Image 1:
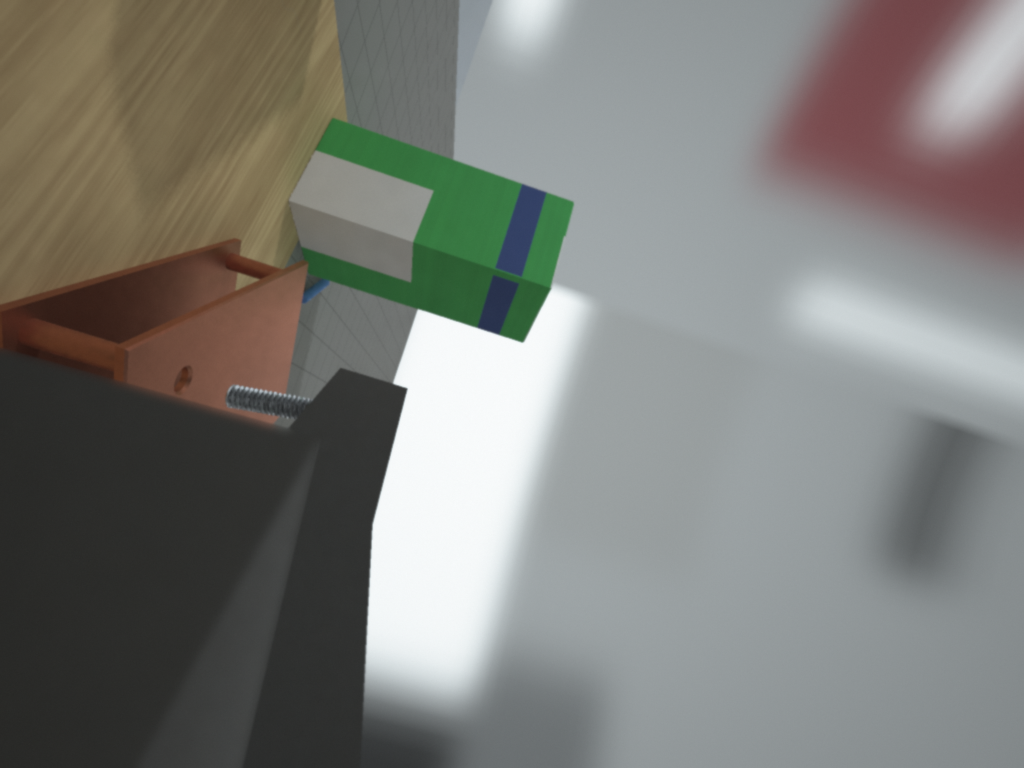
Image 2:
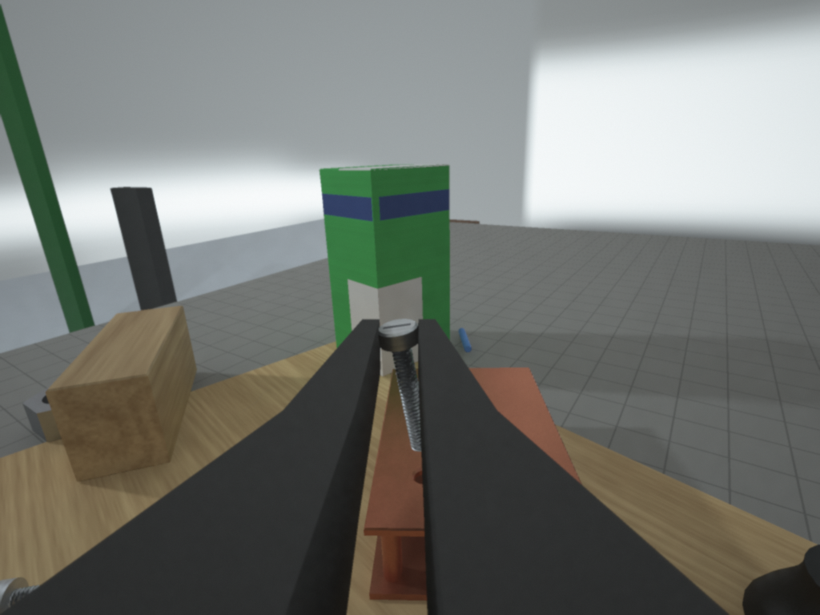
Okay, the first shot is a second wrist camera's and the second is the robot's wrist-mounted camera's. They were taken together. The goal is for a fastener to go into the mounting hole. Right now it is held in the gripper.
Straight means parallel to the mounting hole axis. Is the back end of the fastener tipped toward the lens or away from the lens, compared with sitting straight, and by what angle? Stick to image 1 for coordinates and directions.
Toward the lens, 5°
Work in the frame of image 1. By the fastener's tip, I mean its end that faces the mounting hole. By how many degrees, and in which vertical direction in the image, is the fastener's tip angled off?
6° down
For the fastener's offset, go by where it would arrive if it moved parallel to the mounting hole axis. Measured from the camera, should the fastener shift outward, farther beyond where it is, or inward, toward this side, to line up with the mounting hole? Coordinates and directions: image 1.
Outward
